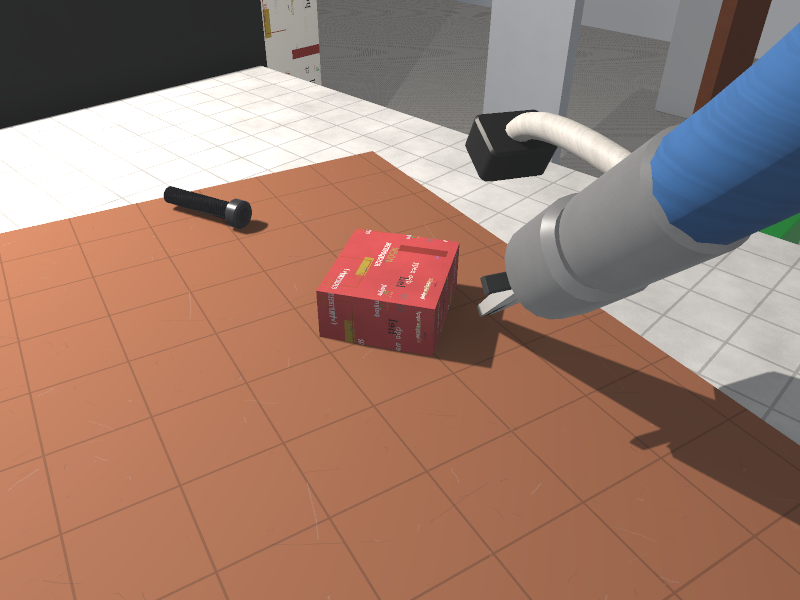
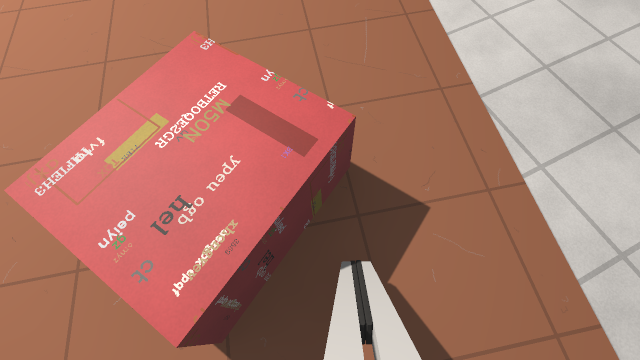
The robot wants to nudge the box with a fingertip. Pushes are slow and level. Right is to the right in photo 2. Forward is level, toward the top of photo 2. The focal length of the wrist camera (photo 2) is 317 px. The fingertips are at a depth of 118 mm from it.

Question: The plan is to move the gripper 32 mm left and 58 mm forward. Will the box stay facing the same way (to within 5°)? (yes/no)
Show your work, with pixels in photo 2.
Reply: The push goes from (355, 268) to (279, 137).
In photo 2, it goes mostly up.
The center of mass is at (207, 176). Projected to the push's height, it's at (215, 187).
The push's line passes right of the center of mass.
Pushing up, right of the center of mass, turns it counterclockwise.
Answer: no

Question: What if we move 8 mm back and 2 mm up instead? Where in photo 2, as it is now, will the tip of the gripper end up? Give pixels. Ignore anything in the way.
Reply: (356, 290)
